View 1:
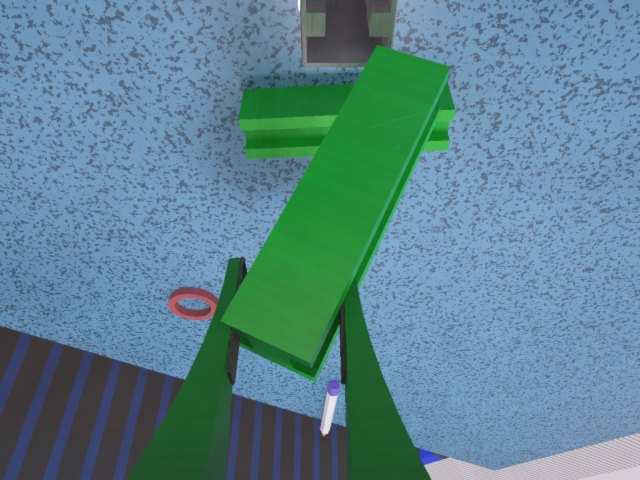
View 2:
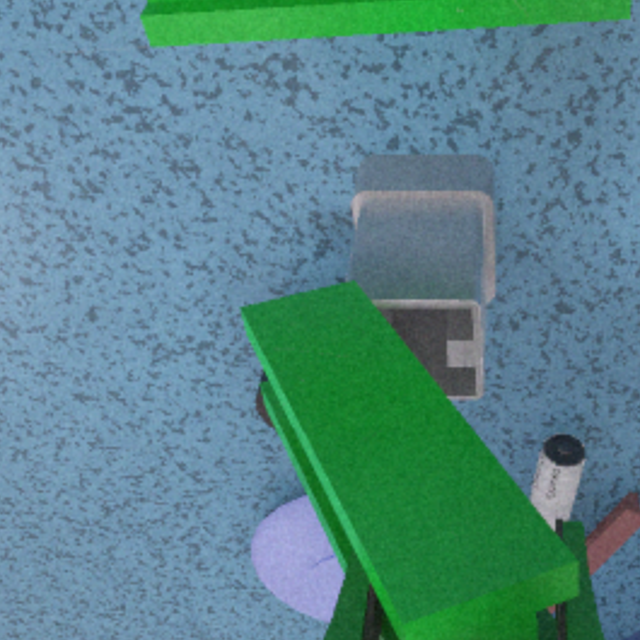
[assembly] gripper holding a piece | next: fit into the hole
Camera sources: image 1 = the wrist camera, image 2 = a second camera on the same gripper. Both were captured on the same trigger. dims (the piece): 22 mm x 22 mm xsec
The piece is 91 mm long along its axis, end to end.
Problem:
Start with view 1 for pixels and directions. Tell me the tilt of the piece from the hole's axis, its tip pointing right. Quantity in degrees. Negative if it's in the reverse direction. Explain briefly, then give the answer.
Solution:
Tip at (409, 83)
50 mm back along its center line: (341, 215)
If it were straight, that would be at (432, 202)
The difference has a component of 92.3 px left
At about 3.97 px/mm, that's 92.3 / 3.97 = 23.2 mm
Its rear end leans asin(23.2 / 50) = 28° that way, so its tip points right
Answer: 28
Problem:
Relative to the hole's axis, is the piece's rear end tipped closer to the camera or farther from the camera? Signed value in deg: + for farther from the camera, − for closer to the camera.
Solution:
9
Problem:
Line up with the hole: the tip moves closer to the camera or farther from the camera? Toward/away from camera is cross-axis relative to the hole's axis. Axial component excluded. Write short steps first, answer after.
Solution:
View 1: tip at (409, 83), hole at (347, 25)
View 2: tip at (309, 345), hole at (415, 353)
Let g be the gap along the axis, d the offset away from view 1's camera, and s the offset to the right in view 1
s ≈ 15.7 mm
In view 1 it looks 18.1 mm out along the axis: 0.47 g + 0.88 d - 0.09 s = 18.1
In view 2 it looks 0.9 mm out along the axis: 0.68 g - 0.68 d + 0.27 s = 0.9
Solving: g = 11.3 mm, d = 16.2 mm
Answer: Closer
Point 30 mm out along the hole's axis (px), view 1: (351, 82)
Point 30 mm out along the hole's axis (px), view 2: (404, 459)
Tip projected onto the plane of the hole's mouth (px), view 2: (317, 307)
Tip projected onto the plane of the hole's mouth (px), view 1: (405, 62)
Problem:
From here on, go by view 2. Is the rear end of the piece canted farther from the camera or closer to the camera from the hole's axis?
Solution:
Closer
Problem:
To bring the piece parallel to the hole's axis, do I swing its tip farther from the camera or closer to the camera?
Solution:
Closer
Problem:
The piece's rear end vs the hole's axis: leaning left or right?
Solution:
Right
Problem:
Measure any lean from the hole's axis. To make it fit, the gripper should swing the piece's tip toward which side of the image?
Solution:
Right
